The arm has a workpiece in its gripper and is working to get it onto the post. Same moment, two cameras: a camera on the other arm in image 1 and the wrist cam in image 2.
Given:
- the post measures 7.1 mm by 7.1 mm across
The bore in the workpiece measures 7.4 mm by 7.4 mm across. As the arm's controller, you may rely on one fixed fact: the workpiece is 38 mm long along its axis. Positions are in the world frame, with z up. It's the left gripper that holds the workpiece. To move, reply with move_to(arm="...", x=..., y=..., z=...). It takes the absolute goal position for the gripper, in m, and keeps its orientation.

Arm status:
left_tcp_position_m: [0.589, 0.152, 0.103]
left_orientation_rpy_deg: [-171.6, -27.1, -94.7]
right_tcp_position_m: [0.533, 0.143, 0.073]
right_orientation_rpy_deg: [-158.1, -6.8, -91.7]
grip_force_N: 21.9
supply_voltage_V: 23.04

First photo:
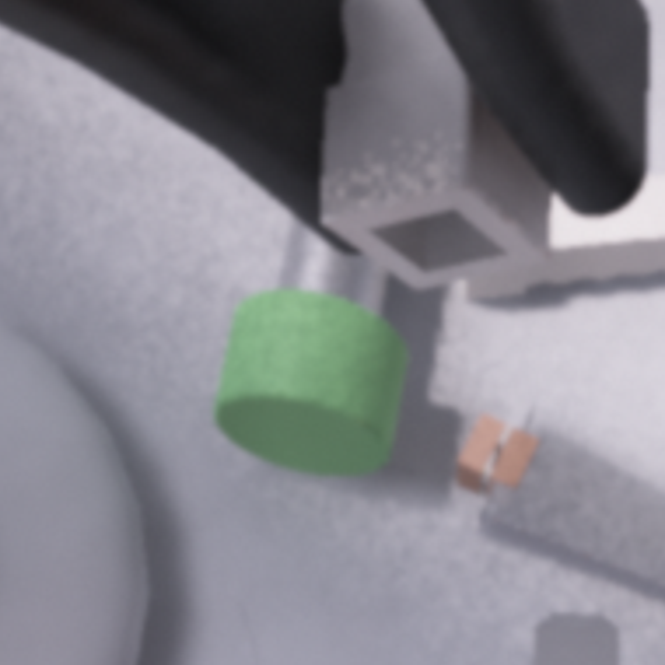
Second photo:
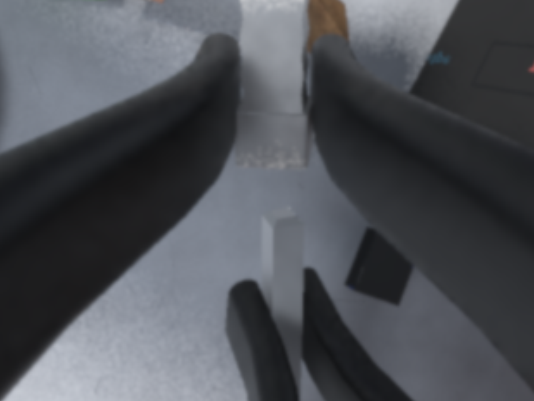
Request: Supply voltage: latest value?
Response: 23.04 V
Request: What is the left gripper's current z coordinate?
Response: 0.103
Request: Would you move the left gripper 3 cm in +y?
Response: move_to(arm="left", x=0.589, y=0.182, z=0.103)
